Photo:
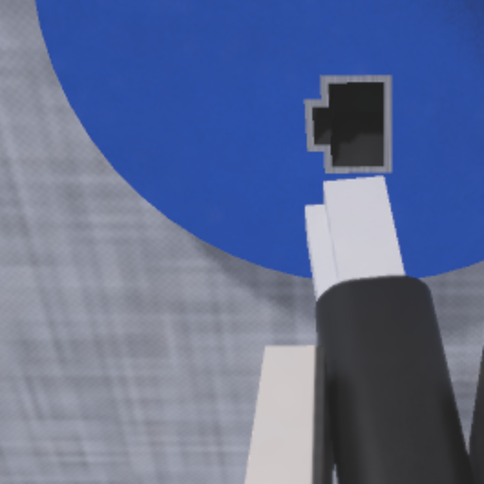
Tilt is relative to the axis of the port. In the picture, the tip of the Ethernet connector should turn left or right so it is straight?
right

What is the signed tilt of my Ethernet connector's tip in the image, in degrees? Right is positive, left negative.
-8.3°

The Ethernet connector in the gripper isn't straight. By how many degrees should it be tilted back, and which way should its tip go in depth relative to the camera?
10.6°, tip away from the camera

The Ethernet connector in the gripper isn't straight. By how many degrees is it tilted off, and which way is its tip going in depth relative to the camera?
10.6°, tip toward the camera

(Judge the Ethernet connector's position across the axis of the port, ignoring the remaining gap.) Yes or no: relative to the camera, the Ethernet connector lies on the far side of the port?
No

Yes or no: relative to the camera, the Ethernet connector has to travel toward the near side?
No

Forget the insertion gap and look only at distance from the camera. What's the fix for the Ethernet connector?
Move it away from the camera.
